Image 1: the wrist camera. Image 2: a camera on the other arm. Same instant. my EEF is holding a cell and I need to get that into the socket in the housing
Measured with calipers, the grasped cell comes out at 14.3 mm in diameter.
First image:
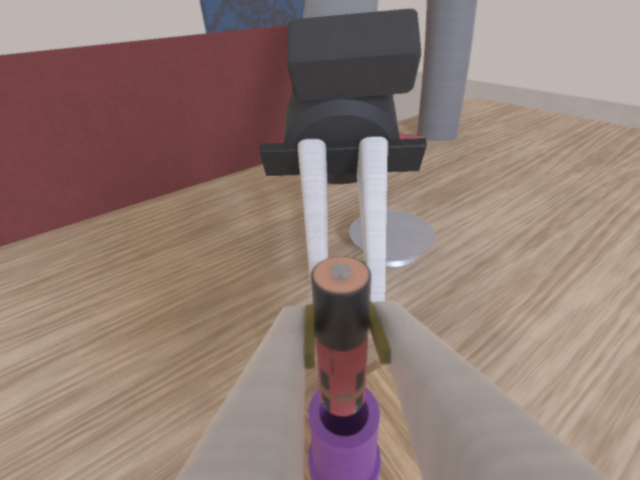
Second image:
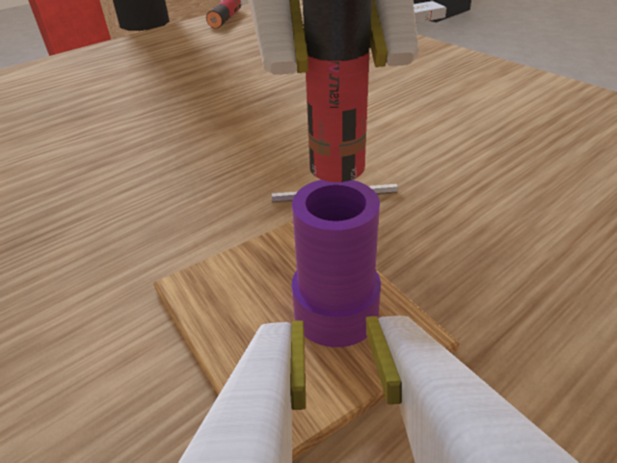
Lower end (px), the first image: (342, 394)
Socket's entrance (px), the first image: (343, 411)
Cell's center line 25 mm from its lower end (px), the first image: (341, 342)
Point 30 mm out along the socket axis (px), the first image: (343, 354)
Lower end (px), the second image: (337, 168)
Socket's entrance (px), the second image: (335, 202)
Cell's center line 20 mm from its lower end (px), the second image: (337, 94)
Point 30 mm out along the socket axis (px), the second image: (335, 98)
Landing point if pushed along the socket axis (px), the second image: (337, 200)
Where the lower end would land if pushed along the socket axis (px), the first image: (342, 412)
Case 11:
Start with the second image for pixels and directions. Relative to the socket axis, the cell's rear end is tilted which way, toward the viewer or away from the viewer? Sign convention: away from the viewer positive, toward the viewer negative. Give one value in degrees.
0
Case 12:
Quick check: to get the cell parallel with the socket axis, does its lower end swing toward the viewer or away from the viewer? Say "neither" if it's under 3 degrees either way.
neither
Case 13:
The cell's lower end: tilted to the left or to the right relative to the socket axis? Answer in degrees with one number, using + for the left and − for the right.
0
